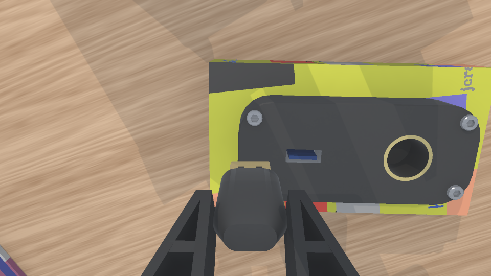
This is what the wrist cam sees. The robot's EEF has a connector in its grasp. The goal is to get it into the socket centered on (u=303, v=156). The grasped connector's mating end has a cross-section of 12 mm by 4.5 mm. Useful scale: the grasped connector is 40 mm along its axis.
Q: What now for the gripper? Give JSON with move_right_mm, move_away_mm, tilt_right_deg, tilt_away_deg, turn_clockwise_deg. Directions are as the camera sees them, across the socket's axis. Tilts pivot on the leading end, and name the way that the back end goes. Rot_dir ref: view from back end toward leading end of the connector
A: {"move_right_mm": 17.9, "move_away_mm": 4.8, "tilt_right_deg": 0, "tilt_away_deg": 0, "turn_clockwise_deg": 1}
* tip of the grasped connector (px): (250, 167)
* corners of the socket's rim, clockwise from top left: (286, 149), (321, 149), (320, 162), (285, 162)
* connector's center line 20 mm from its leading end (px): (250, 195)
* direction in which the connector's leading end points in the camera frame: [0.01, -0.27, 0.96]
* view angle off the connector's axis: 20°
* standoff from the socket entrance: 12.9 mm
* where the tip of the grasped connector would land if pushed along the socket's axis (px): (250, 154)
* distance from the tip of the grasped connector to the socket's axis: 18.5 mm
